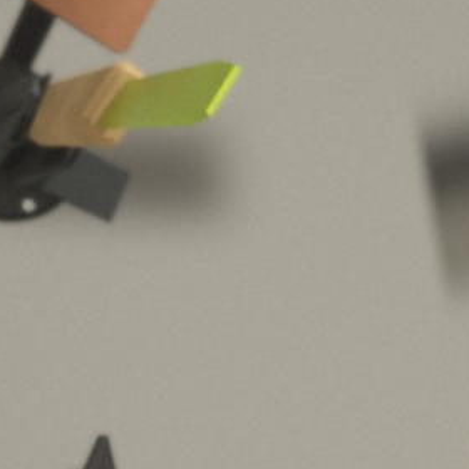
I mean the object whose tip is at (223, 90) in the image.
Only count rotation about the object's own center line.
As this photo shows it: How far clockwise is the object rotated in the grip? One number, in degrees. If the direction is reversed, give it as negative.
9
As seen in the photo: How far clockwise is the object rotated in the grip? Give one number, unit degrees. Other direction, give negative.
9
